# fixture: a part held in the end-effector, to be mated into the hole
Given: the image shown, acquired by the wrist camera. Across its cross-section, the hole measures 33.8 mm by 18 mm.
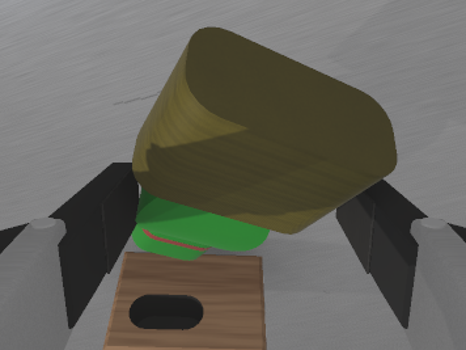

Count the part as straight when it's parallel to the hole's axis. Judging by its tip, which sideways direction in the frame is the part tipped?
Left
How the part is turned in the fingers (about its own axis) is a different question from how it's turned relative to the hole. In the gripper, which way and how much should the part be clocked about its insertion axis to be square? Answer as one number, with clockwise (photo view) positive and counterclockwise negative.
-4°
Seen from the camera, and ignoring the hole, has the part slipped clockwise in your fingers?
Yes
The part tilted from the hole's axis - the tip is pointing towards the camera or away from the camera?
away
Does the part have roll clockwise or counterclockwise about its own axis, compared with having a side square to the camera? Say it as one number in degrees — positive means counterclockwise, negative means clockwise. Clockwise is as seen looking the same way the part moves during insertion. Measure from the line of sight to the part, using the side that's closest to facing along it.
33
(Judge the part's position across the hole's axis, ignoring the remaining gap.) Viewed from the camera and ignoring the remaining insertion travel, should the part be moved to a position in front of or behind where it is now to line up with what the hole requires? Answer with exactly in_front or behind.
in_front
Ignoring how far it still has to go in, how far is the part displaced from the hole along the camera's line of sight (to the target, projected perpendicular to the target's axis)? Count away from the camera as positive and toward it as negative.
+2.3 mm
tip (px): (167, 240)
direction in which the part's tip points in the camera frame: [-0.46, 0.44, 0.77]
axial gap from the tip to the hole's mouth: 47.0 mm
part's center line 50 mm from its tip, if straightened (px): (159, 137)
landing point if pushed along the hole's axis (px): (173, 306)
